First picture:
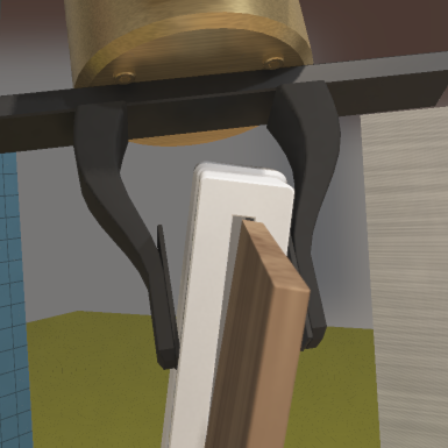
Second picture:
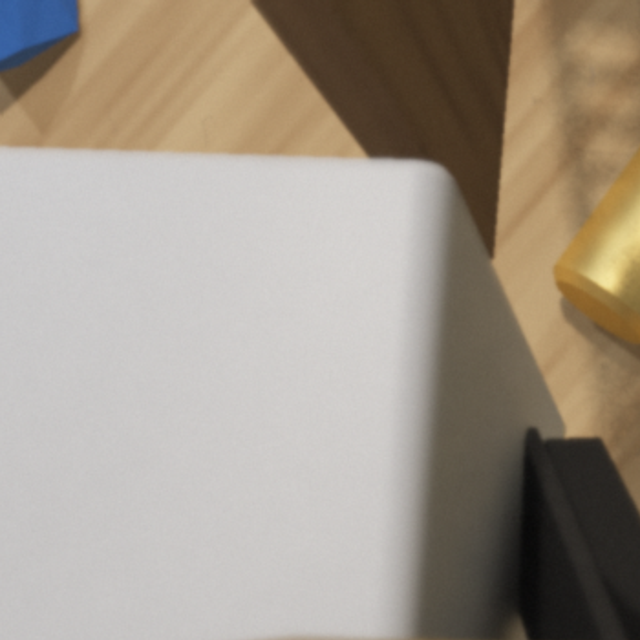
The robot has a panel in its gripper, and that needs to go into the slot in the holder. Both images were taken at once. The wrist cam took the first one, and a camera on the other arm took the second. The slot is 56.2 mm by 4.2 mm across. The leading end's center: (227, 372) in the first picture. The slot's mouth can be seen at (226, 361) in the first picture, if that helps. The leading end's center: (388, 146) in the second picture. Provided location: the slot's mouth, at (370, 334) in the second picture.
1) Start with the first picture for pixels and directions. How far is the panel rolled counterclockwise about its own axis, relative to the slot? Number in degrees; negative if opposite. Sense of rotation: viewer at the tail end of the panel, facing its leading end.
-3
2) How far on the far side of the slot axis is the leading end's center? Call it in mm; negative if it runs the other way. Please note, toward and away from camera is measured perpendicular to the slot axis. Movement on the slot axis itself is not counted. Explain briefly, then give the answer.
The first picture: leading end at (227, 372), slot at (226, 361)
The second picture: leading end at (388, 146), slot at (370, 334)
Let g be the gap along the axis, d the offset away from the first picture's camera, and s the offset to the right in the first picture
s ≈ -0.1 mm
In the first picture it looks 2.1 mm out along the axis: 0.27 g + 0.96 d = 2.1
In the second picture it looks 10.6 mm out along the axis: 0.99 g - 0.17 d + 0.01 s = 10.6
Solving: g = 10.6 mm, d = -0.8 mm
Final answer: -0.8
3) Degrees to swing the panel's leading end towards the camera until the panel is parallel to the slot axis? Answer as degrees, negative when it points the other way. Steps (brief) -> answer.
If it were straight, the panel would be seen about 16° from end-on
It's seen about 16° from end-on
Its tail end leans 16 - 16 = 0°
Final answer: 0
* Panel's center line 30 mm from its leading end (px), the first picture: (233, 432)
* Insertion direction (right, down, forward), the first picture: [-0.01, -0.04, 1.00]
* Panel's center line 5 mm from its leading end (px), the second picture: (396, 59)
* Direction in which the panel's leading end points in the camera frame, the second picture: [-0.08, 1.00, -0.05]
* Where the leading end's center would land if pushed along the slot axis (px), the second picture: (373, 332)
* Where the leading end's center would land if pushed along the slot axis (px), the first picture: (225, 357)
